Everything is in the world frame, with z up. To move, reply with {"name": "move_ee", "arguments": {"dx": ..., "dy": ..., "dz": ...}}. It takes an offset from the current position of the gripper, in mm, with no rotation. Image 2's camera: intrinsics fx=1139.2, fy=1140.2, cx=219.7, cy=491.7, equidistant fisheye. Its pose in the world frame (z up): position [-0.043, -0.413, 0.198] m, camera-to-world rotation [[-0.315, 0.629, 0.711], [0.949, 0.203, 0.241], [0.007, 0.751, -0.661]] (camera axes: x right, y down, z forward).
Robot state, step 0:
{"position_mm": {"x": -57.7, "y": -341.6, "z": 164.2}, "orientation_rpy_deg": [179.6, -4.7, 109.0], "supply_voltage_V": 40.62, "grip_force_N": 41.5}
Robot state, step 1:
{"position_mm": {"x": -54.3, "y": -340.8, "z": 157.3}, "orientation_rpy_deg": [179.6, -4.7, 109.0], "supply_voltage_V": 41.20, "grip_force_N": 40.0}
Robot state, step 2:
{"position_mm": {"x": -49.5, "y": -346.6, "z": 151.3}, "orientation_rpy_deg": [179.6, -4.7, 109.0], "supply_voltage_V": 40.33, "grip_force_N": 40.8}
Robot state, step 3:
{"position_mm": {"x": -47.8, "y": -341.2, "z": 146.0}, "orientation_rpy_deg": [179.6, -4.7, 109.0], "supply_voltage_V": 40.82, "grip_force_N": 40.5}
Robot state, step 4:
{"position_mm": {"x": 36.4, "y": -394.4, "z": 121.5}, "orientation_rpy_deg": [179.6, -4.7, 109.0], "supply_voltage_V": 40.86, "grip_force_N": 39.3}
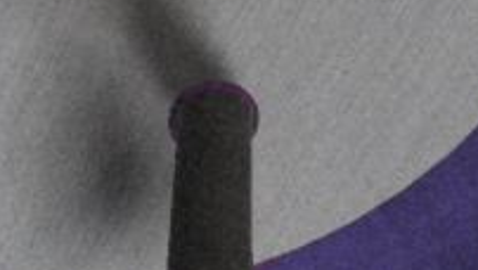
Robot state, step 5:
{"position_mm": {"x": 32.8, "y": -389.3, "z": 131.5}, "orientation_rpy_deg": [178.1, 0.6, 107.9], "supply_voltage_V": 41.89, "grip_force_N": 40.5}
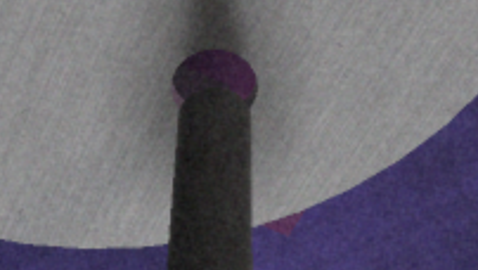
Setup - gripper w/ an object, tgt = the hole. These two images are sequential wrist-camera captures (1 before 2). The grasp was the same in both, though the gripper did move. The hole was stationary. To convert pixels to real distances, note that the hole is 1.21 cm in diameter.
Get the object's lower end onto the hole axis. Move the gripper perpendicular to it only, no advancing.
{"name": "move_ee", "arguments": {"dx": 0.8, "dy": 0.2, "dz": 0.0}}

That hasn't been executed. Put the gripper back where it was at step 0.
{"name": "move_ee", "arguments": {"dx": -90.5, "dy": 47.7, "dz": 32.7}}

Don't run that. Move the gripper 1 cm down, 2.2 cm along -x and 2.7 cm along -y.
{"name": "move_ee", "arguments": {"dx": -22.0, "dy": -27.0, "dz": -10.0}}
